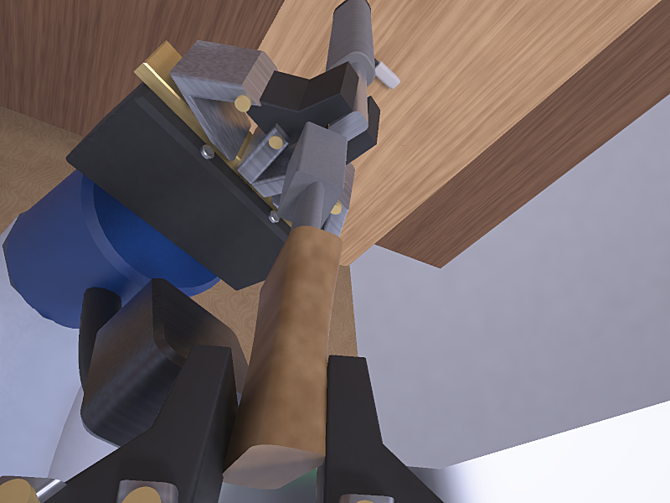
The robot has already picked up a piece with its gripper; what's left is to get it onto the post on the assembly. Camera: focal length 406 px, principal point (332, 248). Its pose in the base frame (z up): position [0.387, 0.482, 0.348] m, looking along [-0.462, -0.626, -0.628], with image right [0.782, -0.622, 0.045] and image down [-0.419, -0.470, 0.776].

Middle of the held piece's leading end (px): (316, 152)
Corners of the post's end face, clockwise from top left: (324, 129), (358, 108), (371, 127), (338, 147)
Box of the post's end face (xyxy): [324, 108, 371, 147]
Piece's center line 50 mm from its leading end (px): (295, 285)
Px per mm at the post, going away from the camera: 3.1
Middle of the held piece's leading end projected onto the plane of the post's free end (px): (317, 145)
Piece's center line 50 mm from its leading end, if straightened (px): (300, 274)
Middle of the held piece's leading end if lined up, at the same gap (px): (347, 135)

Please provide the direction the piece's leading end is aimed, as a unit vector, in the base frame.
[0.07, -0.10, -0.99]

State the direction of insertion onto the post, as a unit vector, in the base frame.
[0.00, -0.14, -0.99]

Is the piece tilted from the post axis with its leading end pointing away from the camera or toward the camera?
Toward

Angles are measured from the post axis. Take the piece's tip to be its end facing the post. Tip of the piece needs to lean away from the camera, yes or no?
Yes

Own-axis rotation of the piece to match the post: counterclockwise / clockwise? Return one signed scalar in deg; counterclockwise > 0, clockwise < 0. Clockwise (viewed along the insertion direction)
-31

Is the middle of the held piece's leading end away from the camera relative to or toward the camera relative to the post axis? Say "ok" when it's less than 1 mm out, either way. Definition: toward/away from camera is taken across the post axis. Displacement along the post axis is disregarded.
Away

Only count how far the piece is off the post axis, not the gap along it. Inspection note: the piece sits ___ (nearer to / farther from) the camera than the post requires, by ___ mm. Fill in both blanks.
Farther from, 7 mm

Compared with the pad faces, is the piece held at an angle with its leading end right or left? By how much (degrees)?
Right, 2 deg

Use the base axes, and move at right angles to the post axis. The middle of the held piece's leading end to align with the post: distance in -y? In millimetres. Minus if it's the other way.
1

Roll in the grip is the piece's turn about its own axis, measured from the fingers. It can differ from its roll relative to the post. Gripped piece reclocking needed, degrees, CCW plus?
+18°

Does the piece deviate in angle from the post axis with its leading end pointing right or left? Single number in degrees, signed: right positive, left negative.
1

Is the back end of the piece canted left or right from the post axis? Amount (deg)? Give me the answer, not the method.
Left, 1 deg

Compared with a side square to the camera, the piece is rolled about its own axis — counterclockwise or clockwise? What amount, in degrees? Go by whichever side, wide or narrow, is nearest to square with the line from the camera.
Clockwise, 14 deg

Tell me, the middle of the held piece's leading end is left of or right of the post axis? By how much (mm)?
Left, 9 mm

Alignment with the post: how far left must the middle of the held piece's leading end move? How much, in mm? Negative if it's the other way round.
-9

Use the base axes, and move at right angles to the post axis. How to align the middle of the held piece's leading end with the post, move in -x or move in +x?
+x
